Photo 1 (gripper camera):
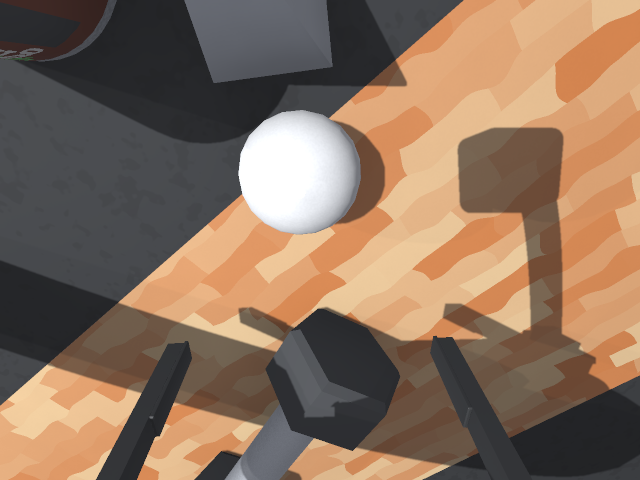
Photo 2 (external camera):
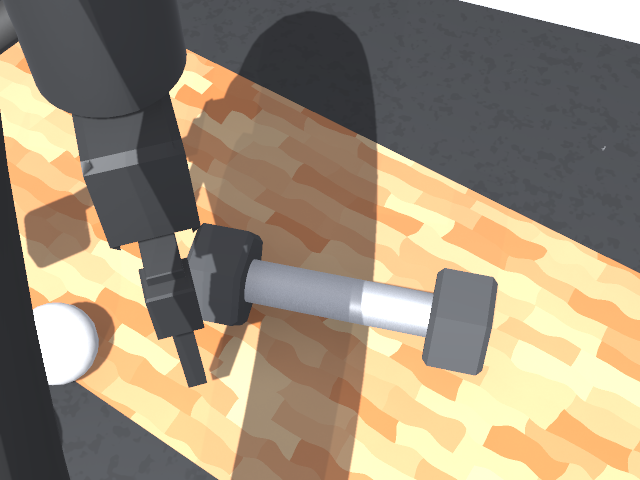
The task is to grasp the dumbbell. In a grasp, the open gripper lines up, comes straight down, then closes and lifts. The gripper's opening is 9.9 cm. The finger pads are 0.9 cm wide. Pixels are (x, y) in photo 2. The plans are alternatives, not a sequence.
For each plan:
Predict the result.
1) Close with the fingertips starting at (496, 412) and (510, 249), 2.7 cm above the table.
The fingers miss it, and close on air.
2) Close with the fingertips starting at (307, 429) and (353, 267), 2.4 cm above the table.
It's held firmly, and lifts cleanly.
